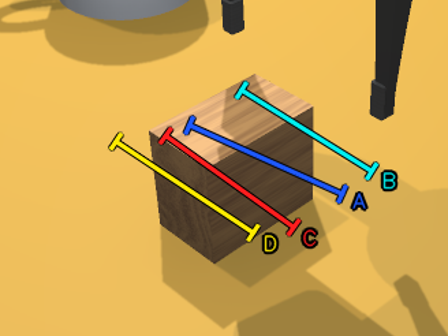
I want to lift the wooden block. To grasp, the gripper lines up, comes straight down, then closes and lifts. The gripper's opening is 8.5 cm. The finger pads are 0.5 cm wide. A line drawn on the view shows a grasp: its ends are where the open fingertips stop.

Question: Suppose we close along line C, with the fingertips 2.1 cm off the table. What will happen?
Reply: It's held firmly, and lifts cleanly.
